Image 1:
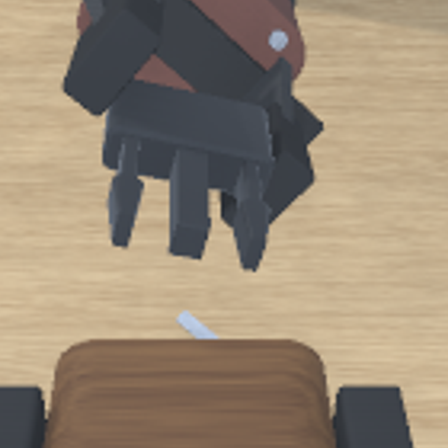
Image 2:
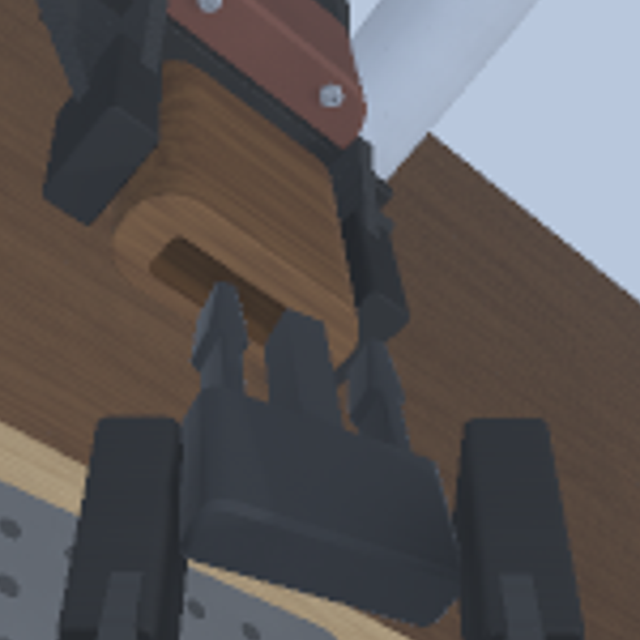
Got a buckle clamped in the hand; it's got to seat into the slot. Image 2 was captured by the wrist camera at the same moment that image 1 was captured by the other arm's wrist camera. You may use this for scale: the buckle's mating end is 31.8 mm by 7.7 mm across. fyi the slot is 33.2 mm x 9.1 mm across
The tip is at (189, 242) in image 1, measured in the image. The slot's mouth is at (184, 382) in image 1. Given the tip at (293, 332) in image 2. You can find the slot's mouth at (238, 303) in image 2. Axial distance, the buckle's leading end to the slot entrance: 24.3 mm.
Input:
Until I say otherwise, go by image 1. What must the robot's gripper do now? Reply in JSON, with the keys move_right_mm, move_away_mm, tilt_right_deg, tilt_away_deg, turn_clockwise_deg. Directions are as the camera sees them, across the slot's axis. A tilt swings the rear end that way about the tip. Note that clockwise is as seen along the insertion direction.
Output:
{"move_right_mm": -0.8, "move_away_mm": 13.1, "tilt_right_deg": 1, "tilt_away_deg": 1, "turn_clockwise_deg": 13}
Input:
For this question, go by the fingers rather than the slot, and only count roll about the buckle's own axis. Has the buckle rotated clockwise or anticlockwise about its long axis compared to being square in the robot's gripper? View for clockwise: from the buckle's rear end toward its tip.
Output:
clockwise
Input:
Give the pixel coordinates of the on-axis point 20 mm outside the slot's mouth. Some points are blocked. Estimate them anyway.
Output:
(185, 311)
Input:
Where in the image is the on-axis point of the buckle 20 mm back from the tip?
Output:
(188, 183)
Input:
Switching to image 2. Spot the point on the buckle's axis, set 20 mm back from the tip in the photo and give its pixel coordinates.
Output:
(305, 415)
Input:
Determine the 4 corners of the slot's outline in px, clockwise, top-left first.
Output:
(176, 233), (328, 334), (294, 367), (144, 270)
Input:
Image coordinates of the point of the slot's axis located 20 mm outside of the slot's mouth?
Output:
(242, 373)
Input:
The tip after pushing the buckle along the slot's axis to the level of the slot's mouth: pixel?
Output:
(283, 248)
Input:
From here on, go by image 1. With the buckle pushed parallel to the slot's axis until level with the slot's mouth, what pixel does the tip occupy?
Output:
(189, 327)
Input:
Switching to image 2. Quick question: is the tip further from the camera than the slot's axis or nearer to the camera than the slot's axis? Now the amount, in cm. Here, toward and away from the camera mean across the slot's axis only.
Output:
nearer, 1.01 cm
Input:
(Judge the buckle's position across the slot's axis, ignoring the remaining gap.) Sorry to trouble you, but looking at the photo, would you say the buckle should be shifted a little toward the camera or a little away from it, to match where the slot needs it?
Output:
away
